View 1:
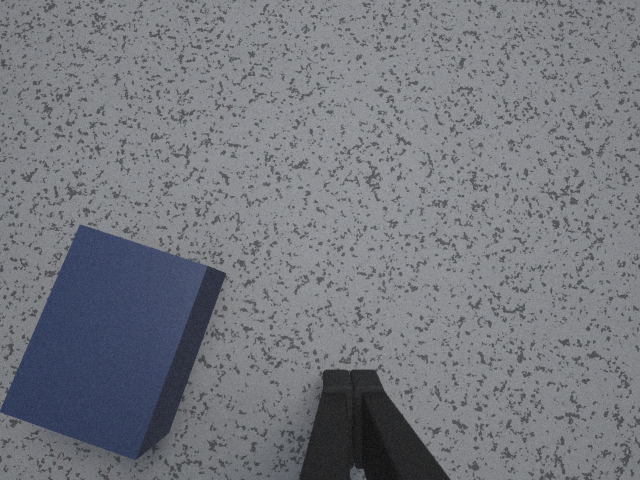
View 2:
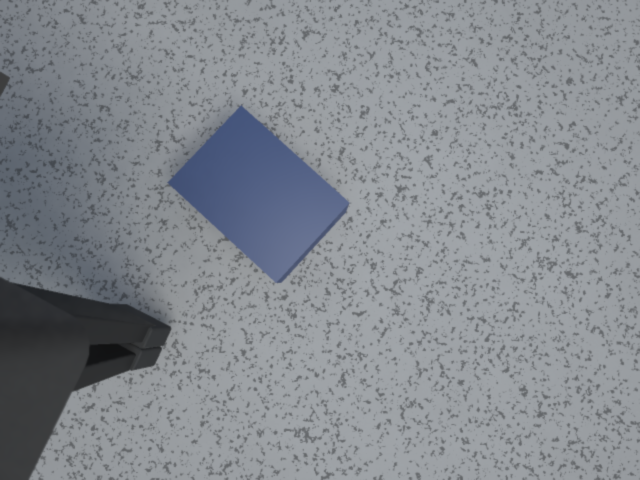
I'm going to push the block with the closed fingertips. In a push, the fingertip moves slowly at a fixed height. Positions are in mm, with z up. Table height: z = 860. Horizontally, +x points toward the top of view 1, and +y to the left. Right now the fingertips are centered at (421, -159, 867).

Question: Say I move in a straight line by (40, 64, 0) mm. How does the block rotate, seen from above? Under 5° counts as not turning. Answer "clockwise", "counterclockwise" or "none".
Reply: counterclockwise

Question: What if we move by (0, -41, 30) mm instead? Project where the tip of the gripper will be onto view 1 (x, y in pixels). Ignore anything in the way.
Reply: (516, 432)

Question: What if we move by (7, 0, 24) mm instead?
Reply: (356, 398)
